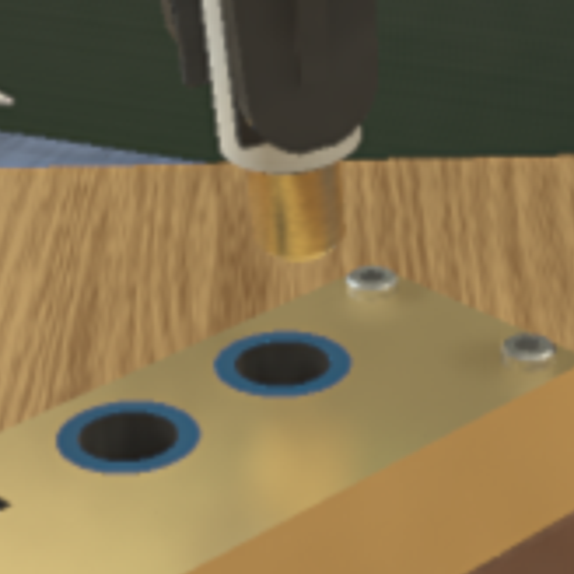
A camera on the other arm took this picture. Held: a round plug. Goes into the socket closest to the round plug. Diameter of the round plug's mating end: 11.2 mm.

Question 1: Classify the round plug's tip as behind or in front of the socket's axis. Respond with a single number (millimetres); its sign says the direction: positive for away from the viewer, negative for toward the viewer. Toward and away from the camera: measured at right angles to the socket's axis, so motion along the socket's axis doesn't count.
+7
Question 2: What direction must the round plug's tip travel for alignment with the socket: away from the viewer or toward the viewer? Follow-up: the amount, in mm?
7 mm toward
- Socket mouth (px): (282, 363)
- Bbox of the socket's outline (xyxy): [234, 341, 330, 387]
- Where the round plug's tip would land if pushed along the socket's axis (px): (303, 336)
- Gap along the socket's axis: 12 mm
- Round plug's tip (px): (301, 245)
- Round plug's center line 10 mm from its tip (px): (293, 170)
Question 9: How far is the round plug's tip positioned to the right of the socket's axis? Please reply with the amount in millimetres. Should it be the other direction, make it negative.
+3
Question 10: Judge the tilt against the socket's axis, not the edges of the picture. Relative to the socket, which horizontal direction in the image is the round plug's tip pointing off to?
Right
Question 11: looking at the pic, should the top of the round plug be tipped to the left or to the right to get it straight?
right
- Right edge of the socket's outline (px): (330, 362)
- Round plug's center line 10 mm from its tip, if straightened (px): (299, 167)
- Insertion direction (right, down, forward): [0.02, 0.78, 0.63]
